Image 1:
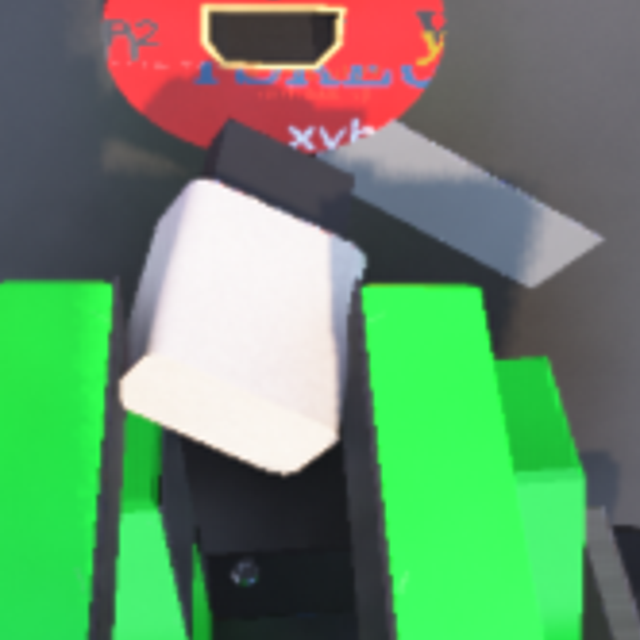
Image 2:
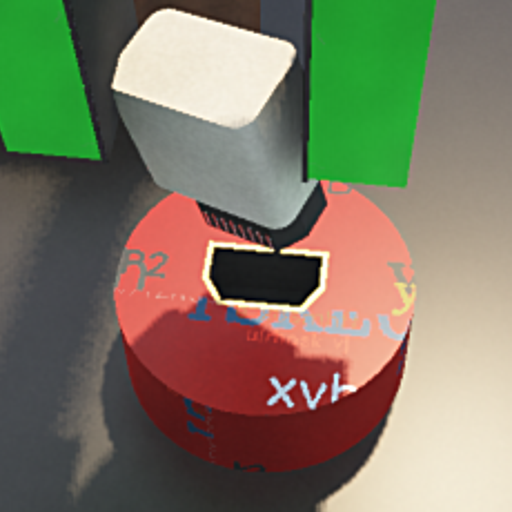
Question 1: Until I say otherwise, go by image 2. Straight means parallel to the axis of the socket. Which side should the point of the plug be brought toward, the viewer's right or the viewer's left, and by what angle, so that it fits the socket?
The viewer's left, 12.2°
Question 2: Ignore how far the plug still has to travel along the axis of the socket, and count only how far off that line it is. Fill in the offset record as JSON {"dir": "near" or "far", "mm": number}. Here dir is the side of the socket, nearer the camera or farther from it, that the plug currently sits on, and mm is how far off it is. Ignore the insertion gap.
{"dir": "near", "mm": 2.7}
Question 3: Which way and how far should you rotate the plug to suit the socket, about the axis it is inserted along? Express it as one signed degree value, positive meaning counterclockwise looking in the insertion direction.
+24.0°
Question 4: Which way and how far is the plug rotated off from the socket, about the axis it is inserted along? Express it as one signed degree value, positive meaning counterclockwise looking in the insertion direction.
-24.0°
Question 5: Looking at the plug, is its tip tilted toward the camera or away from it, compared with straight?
away
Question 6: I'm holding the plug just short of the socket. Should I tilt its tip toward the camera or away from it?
Toward the camera.
